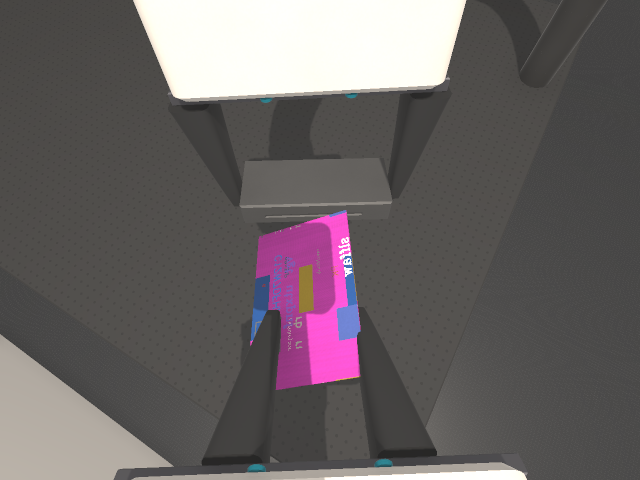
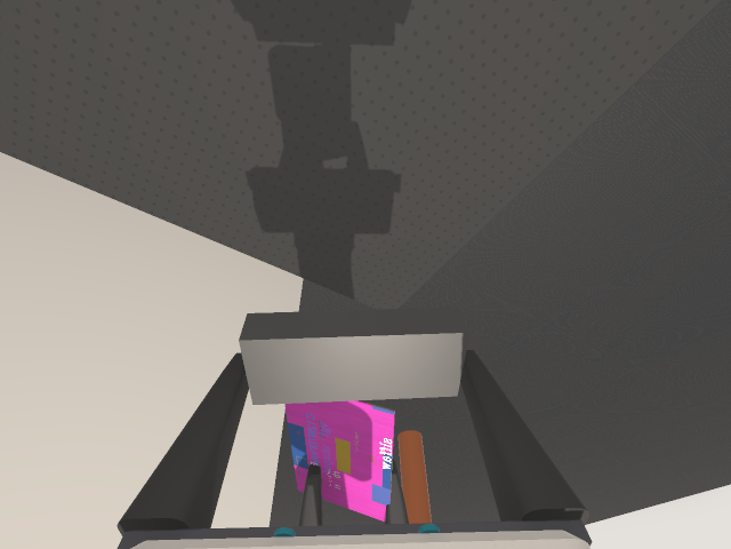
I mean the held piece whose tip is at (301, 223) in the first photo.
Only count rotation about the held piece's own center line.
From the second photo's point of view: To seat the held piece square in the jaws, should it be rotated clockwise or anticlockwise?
anticlockwise
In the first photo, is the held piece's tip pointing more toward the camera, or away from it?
away
